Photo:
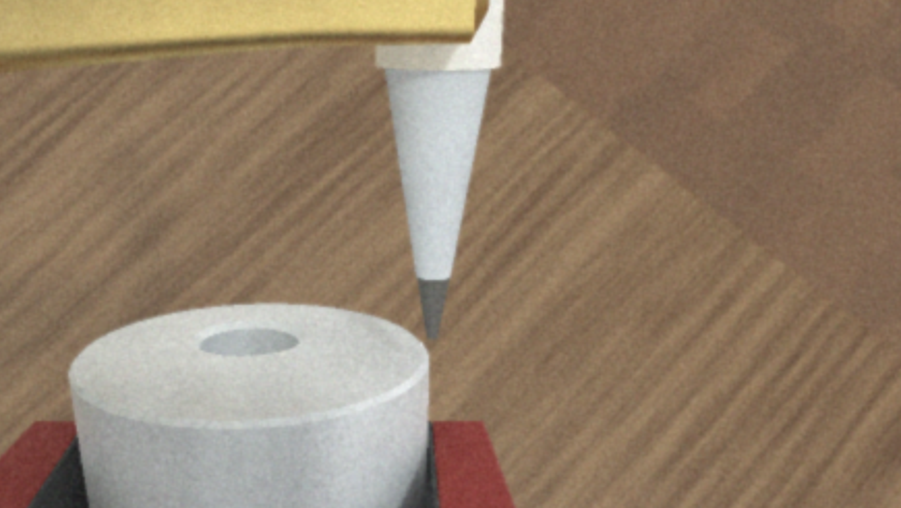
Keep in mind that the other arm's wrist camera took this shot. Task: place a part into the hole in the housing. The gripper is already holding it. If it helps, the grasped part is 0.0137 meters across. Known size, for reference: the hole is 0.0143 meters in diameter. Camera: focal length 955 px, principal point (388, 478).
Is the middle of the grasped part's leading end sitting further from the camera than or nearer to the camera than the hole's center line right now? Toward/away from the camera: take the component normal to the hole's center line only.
nearer
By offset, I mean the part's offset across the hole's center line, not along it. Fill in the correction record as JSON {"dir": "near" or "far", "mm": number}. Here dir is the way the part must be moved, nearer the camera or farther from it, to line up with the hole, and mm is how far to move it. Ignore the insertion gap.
{"dir": "far", "mm": 18.5}
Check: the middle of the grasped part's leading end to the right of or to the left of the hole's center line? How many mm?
24.5 mm right
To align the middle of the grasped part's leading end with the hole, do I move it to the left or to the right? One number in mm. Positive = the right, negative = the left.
-24.5
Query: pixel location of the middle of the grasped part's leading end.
(432, 337)
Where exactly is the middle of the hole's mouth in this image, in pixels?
(248, 337)
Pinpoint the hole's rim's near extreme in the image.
(245, 353)
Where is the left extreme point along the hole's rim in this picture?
(198, 338)
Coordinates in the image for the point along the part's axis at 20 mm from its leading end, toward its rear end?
(435, 171)
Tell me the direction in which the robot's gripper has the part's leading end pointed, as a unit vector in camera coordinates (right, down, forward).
[0.00, 0.89, 0.45]
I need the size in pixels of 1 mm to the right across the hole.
7.0
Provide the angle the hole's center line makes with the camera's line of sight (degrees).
72
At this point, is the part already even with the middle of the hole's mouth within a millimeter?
no
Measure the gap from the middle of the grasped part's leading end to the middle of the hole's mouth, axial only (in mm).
5.6
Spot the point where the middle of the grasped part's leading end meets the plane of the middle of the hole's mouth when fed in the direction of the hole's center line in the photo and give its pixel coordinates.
(431, 379)
